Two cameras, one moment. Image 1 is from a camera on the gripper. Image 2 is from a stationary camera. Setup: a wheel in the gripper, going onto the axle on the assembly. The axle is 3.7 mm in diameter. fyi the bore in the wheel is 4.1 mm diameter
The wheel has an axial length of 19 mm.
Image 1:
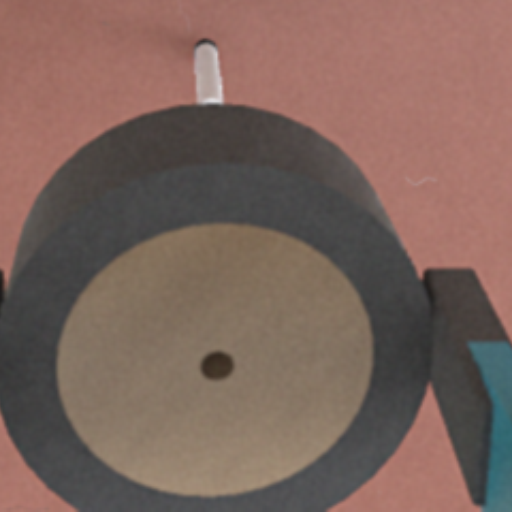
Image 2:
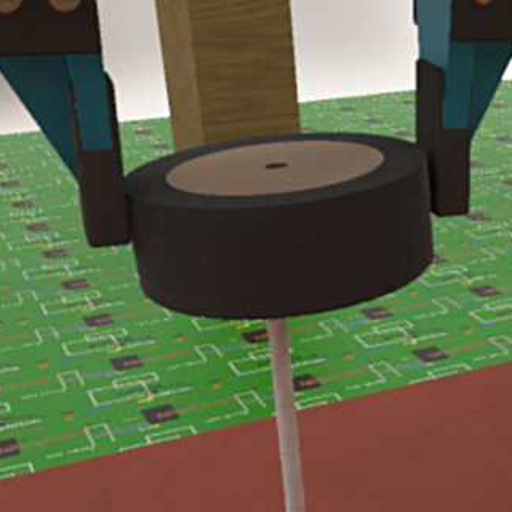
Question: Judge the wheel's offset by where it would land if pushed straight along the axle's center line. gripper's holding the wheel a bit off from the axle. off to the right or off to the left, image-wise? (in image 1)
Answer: to the left
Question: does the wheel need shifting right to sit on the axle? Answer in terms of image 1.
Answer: yes
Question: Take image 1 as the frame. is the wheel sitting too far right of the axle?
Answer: no
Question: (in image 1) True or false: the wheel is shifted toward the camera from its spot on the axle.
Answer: True
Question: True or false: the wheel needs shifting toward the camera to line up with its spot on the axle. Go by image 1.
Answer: False
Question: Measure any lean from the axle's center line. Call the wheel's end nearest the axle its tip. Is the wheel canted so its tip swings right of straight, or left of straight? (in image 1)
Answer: Left
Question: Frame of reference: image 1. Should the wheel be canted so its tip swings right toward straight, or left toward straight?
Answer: Right
